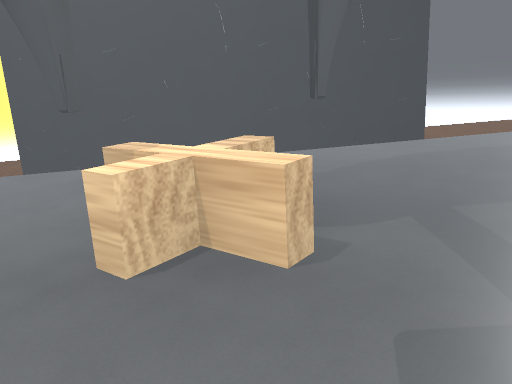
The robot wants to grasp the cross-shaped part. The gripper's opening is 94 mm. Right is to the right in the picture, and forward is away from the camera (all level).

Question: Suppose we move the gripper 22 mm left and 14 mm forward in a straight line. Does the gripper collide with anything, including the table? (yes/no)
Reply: no
